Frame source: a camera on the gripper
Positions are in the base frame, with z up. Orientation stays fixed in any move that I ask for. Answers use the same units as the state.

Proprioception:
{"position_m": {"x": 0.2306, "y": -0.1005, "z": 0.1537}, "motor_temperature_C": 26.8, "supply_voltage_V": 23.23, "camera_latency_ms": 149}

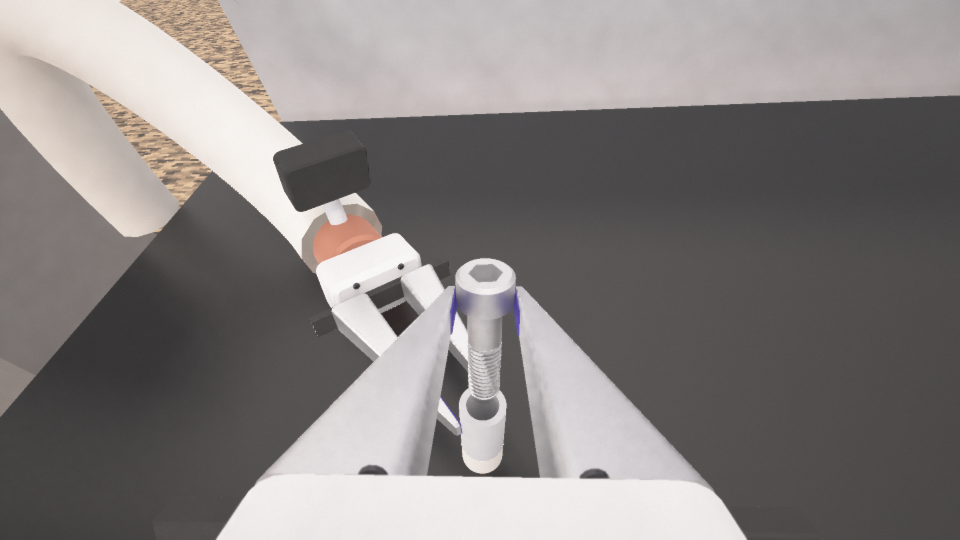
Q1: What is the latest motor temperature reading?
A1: 26.8 C

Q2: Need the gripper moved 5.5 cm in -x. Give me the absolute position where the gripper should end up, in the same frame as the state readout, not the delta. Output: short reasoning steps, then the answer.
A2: Now at {"x": 0.2306, "y": -0.1005, "z": 0.1537}
Move by {"x": -0.0550, "y": 0.0000, "z": 0.0000}
x: 0.2306 - 0.0550 = 0.1756
y: -0.1005 + 0.0000 = -0.1005
z: 0.1537 + 0.0000 = 0.1537
So: {"x": 0.1756, "y": -0.1005, "z": 0.1537}
